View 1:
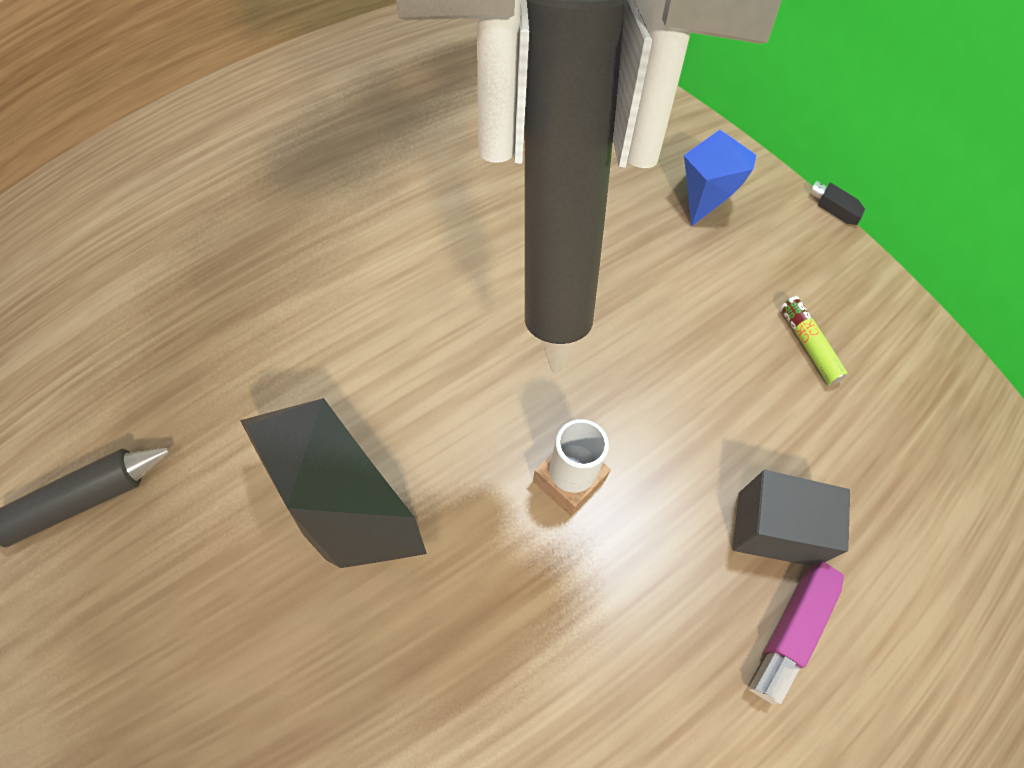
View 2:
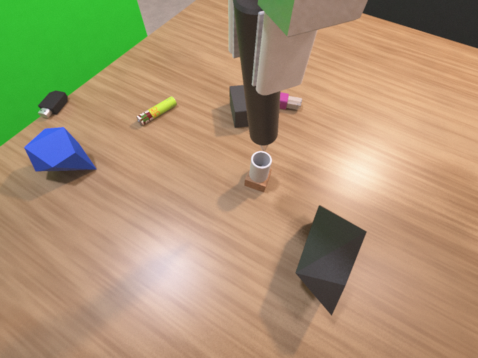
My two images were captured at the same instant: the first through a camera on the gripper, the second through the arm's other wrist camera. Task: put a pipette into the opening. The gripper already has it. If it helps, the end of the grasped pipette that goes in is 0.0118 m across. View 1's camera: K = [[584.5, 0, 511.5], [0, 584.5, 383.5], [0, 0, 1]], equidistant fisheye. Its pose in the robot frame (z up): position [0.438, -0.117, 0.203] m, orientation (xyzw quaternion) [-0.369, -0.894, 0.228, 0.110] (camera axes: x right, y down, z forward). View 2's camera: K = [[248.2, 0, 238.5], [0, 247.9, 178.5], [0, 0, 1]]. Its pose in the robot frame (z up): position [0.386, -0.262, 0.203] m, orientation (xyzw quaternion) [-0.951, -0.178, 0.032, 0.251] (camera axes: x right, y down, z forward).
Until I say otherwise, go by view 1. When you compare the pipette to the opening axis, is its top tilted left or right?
left

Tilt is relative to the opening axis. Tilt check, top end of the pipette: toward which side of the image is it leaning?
Left

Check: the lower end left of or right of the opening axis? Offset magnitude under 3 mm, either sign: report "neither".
left

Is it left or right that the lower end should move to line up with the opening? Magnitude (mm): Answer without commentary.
12.9 mm right

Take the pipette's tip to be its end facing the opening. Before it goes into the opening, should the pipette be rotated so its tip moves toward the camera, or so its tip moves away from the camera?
It should be rotated so its tip moves away from the camera.

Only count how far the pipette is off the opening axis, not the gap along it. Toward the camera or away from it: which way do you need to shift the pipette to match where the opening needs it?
Toward

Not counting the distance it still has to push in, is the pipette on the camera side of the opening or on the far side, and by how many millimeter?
On the far side, 4.2 mm.

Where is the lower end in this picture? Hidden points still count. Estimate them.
(555, 370)

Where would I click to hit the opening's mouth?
(582, 442)

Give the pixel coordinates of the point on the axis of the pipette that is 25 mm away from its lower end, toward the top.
(559, 302)

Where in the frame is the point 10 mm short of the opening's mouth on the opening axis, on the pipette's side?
(587, 429)

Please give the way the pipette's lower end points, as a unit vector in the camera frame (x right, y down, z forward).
[0.01, 0.63, 0.78]

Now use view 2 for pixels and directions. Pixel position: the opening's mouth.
(261, 159)

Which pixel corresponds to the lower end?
(264, 149)

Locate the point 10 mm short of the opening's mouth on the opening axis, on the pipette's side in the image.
(262, 152)

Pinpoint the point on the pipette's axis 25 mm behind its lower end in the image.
(263, 128)

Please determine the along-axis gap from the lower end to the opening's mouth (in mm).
31.8

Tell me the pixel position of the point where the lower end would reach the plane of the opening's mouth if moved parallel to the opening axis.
(259, 173)

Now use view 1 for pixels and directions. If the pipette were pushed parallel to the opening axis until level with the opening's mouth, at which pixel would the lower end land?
(546, 421)

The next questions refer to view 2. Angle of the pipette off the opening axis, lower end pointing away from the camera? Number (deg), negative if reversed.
8

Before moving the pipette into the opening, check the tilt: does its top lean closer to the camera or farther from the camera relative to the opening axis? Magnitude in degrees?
8° closer
